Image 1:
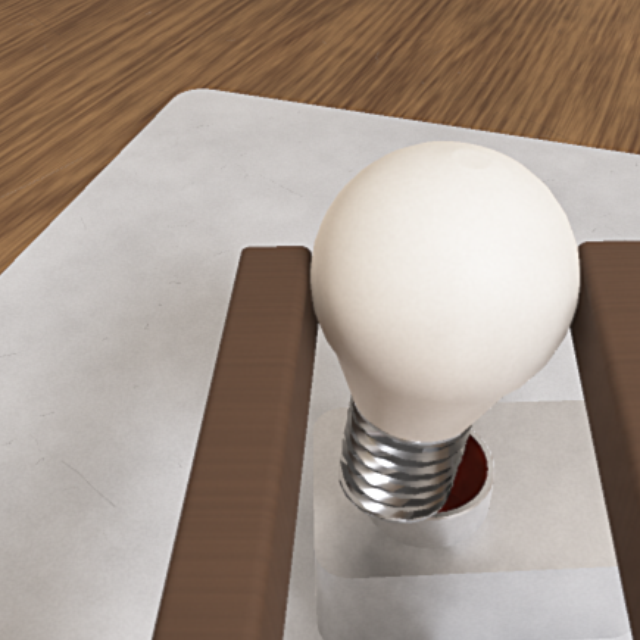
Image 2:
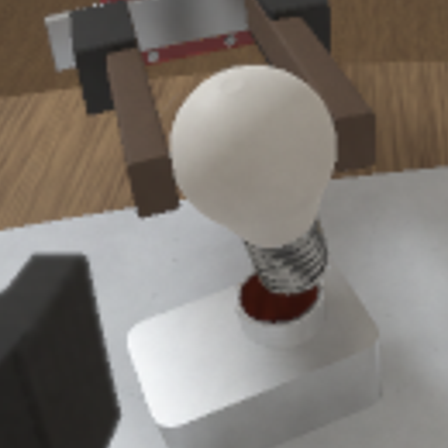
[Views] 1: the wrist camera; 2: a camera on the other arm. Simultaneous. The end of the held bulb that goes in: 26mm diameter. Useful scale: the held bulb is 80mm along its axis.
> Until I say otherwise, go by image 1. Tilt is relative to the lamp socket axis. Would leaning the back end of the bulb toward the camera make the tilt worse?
No

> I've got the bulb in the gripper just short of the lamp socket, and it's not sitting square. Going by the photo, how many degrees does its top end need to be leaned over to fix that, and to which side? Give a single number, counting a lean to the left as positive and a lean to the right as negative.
7°

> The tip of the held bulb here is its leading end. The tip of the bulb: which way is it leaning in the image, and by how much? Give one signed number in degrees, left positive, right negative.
7°

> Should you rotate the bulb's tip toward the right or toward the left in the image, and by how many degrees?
Toward the right, 7°

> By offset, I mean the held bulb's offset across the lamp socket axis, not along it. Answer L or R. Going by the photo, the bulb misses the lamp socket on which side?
L

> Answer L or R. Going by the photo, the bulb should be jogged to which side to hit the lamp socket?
R

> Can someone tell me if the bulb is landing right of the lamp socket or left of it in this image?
It's landing left of it.

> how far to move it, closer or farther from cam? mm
farther, 7.6 mm
